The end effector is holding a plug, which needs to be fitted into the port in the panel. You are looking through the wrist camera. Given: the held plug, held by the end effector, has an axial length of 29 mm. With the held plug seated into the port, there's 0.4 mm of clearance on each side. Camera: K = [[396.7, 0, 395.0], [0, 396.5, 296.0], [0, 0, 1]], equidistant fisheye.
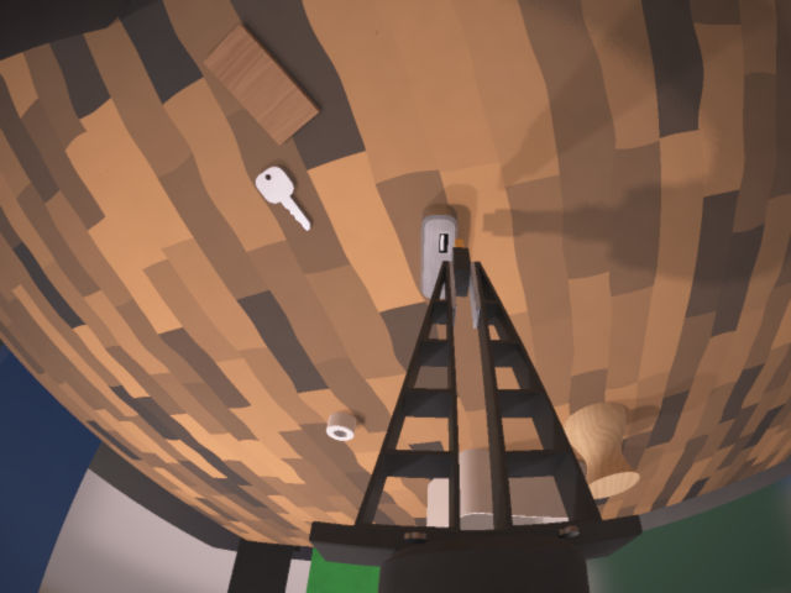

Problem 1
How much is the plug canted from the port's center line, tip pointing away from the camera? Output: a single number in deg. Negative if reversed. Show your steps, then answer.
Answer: If it were straight, the plug would be seen about 33° from end-on
It's seen about 33° from end-on
Its tail end leans 33 - 33 = 0°
=> 0
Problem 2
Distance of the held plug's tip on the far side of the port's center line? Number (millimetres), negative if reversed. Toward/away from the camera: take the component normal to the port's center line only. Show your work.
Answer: Tip at (457, 248), port at (443, 243)
Gap along the axis ≈ 13.7 mm
Pushed straight in, it lands at (456, 235)
Its miss has a component of 6.9 px towards the camera
Scale that way ≈ 1.57 px/mm
Offset = 6.9 / 1.57 = 4.4 mm
=> -4.4
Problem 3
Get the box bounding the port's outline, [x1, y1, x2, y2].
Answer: [438, 233, 449, 253]
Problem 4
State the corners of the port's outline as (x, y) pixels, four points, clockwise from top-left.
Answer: (439, 233), (449, 233), (447, 253), (438, 252)
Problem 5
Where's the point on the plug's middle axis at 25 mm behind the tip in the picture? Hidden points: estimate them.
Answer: (461, 277)
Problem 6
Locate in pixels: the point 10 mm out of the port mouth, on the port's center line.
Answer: (444, 253)
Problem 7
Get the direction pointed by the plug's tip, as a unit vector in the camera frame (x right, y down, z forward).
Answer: [0.07, -0.63, 0.77]
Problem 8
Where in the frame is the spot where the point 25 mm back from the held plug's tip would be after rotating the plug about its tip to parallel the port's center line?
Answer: (461, 277)
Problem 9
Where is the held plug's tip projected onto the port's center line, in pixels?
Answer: (444, 257)
